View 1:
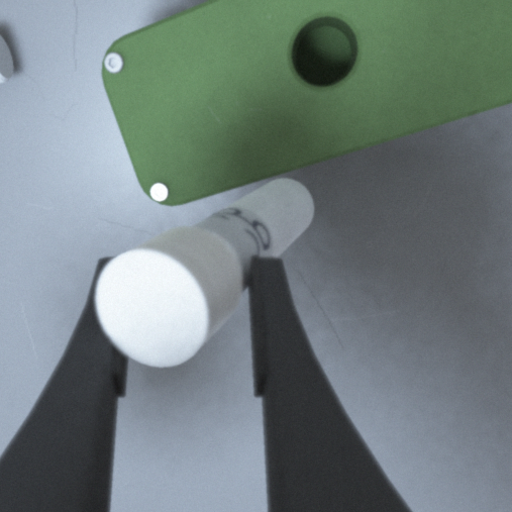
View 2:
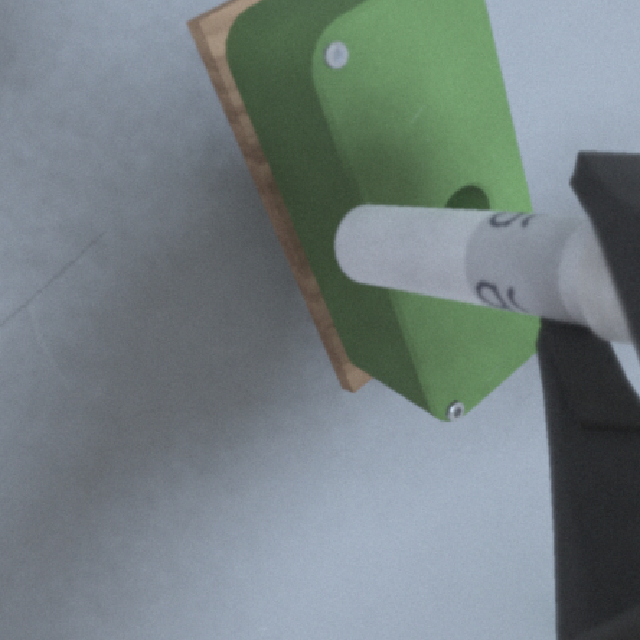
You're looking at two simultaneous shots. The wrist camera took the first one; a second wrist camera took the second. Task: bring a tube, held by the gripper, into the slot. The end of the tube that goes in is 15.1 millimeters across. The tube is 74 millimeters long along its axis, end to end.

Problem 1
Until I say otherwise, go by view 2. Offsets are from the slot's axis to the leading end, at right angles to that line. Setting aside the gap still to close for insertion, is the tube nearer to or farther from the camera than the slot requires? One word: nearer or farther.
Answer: nearer
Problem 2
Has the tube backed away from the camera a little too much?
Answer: No
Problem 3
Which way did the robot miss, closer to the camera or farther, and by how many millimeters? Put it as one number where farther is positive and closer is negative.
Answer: -35 mm
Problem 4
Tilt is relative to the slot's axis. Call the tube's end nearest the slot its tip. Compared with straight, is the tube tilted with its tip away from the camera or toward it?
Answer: It's tilted with its tip away from the camera.
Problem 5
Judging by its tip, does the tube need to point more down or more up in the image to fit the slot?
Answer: up
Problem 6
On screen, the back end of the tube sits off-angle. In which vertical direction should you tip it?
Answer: Down
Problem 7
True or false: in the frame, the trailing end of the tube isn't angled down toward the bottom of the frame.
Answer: True
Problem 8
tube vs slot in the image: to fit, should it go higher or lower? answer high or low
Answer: high
